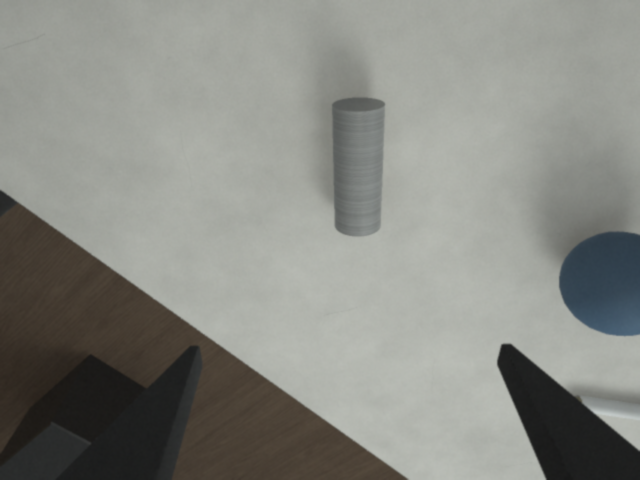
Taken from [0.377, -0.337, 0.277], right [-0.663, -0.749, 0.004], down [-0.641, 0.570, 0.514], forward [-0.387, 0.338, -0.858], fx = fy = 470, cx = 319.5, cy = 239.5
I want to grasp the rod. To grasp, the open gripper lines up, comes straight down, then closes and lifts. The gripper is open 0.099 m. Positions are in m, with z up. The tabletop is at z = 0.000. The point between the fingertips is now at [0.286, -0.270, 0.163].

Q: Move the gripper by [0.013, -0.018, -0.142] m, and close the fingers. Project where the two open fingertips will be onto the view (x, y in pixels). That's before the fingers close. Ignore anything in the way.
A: [258, 145] and [432, 145]

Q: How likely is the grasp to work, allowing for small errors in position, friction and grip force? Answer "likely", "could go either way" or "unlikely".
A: could go either way

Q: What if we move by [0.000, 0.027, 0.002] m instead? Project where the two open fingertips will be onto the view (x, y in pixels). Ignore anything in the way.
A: [149, 396] and [433, 394]

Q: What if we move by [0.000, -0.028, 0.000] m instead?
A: [260, 310] and [578, 308]
